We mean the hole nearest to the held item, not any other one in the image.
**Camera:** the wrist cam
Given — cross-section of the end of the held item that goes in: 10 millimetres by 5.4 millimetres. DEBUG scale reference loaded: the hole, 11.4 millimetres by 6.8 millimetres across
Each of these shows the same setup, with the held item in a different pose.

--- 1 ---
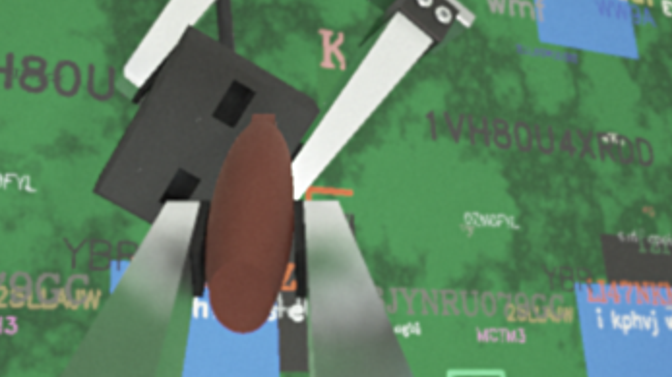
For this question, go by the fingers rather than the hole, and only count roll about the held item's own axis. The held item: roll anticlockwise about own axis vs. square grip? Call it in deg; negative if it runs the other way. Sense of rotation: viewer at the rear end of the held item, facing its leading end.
0.2
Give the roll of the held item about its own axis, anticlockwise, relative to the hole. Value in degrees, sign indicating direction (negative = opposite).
33.8
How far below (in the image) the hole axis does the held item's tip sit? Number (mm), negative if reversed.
4.5
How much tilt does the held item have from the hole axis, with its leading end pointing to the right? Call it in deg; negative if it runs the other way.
6.8
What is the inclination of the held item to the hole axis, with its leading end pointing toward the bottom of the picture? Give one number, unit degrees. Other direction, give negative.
-7.1
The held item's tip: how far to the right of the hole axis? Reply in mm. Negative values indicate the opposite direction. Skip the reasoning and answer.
7.3
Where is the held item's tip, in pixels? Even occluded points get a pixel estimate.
(264, 132)
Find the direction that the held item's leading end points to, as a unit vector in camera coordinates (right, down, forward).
[0.12, -0.41, 0.90]

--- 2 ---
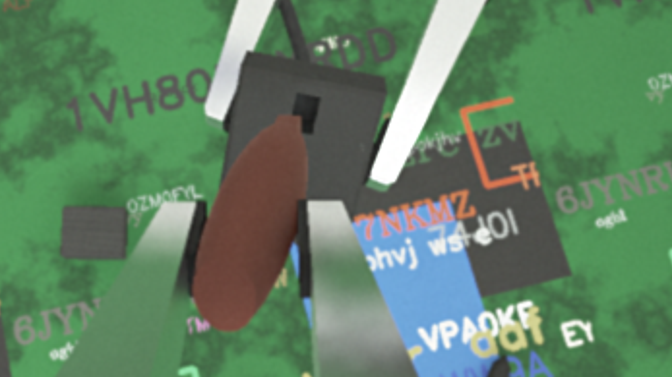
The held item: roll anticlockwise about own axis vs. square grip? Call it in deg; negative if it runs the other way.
-0.1
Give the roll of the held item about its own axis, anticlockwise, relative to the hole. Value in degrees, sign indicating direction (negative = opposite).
11.7
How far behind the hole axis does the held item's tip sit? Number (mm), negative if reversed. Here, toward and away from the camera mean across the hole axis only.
-4.1
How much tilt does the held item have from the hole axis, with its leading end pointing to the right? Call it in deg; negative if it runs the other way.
4.5
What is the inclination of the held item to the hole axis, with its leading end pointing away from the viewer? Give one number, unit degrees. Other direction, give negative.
0.1
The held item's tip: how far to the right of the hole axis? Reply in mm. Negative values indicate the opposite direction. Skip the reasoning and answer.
-2.8
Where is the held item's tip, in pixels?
(290, 133)
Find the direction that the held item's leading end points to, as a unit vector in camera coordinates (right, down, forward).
[0.25, -0.40, 0.88]

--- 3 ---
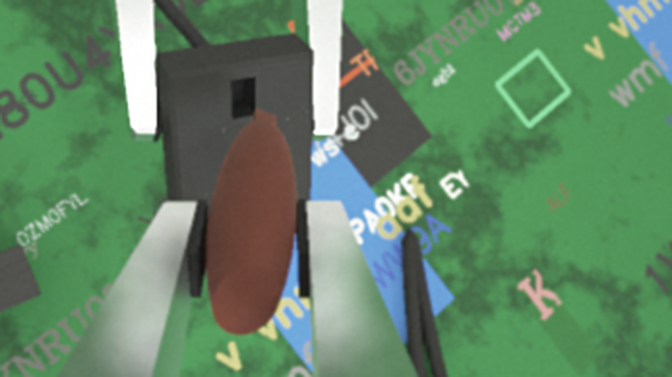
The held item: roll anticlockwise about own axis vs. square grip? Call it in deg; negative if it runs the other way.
-23.9
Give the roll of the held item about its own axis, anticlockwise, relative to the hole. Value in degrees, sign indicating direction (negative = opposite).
-23.9
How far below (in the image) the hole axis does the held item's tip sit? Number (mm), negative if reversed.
0.1
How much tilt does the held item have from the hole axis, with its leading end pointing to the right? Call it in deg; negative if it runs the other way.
20.6
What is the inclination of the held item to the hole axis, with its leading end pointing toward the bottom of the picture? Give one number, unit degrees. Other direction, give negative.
3.6
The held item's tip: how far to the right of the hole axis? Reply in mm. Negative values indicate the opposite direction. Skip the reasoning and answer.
-2.0
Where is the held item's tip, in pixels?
(258, 128)
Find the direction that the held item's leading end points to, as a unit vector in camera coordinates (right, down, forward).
[0.09, -0.43, 0.90]

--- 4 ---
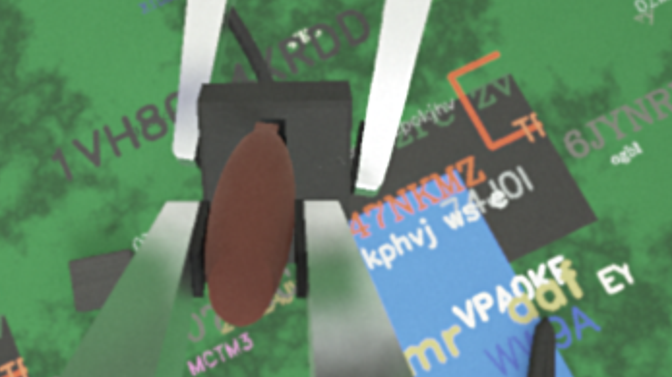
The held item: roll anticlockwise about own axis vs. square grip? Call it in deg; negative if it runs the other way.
-7.2
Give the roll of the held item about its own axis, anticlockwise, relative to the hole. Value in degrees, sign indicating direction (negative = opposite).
-7.0
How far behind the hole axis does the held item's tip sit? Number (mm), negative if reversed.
-4.6
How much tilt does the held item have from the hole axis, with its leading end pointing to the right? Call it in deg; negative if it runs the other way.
1.7
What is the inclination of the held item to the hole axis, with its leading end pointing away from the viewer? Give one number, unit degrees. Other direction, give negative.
5.9
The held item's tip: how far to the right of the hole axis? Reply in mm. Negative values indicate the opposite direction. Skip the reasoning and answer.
-2.0
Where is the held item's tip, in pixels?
(265, 142)
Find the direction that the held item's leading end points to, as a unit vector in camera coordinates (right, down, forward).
[0.13, -0.36, 0.92]

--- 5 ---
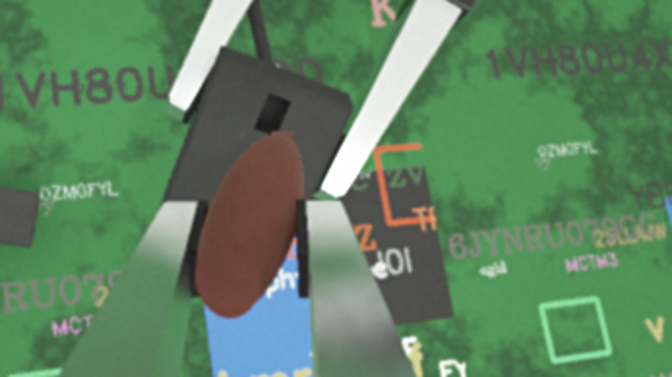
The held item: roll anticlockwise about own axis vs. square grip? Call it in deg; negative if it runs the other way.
-0.1
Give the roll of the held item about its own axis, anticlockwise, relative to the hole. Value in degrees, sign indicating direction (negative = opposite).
23.2
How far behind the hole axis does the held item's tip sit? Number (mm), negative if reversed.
0.6
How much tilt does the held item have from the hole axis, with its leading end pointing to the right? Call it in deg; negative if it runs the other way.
8.6
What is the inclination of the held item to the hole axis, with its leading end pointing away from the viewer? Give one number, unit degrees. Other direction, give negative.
4.1
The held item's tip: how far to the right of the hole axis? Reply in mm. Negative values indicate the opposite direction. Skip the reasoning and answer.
2.5
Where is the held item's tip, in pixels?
(284, 150)
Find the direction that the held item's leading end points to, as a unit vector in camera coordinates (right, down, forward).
[0.22, -0.31, 0.92]

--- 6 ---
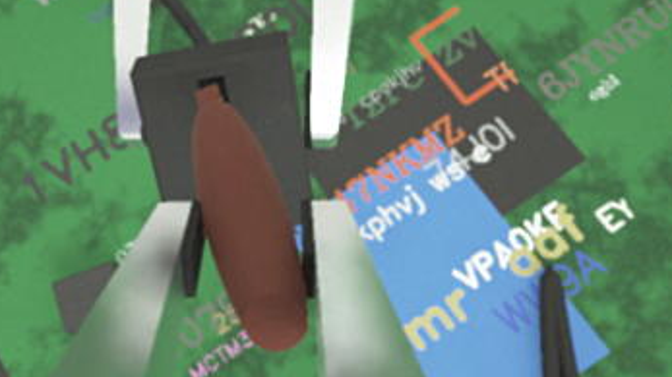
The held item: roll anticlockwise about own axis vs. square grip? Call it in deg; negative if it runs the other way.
16.3
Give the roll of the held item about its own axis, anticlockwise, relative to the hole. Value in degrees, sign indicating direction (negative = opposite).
9.6
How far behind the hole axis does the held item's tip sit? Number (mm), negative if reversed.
-1.8
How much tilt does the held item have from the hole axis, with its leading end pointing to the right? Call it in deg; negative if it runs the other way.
-10.9
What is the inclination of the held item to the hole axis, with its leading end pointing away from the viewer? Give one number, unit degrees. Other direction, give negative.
-9.3
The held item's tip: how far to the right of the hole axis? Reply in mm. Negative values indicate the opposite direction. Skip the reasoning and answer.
-0.5
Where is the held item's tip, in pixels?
(212, 103)
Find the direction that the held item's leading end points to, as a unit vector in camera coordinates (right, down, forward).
[-0.14, -0.57, 0.81]

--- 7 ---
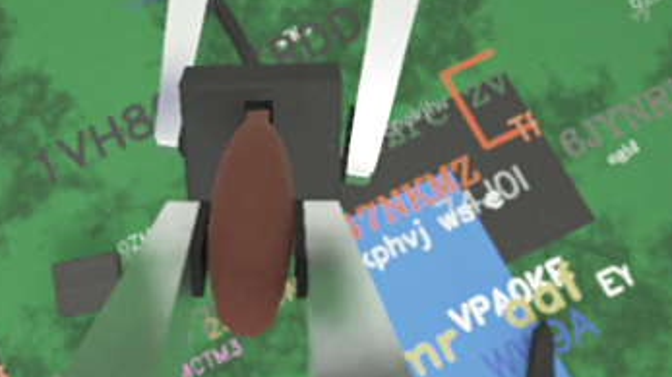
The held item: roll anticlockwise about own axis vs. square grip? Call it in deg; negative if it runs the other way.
0.0
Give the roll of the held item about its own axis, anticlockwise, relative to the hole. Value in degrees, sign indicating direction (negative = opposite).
0.0
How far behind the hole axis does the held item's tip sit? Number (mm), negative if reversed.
0.0
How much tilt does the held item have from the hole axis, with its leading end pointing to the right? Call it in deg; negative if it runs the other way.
0.0
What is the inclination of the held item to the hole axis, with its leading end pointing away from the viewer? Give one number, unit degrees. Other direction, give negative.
0.0
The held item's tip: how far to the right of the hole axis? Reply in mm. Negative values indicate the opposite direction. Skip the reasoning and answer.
0.0
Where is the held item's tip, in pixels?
(258, 128)
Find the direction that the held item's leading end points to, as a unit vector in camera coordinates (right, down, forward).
[0.09, -0.43, 0.90]

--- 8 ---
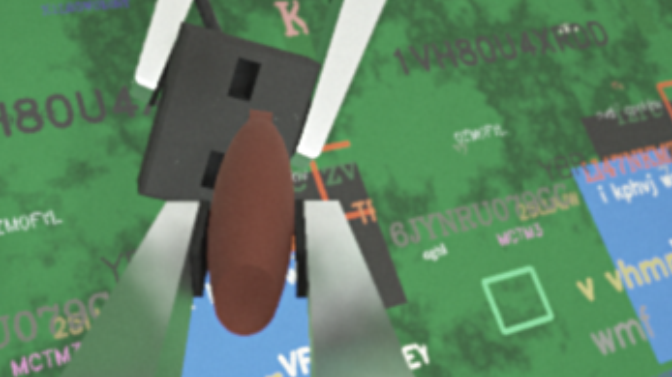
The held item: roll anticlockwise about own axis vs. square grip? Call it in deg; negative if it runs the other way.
-9.3
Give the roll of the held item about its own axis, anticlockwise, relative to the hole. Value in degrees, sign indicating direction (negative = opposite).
10.2
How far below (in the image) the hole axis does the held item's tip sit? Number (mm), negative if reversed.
6.9
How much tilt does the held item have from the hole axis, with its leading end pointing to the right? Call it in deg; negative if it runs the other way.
11.5
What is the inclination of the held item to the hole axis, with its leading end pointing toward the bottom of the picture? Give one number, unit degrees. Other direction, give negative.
-9.4
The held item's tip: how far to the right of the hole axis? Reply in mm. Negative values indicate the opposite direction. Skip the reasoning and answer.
-1.3
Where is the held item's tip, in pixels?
(258, 128)
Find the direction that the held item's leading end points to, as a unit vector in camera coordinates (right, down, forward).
[0.09, -0.43, 0.90]
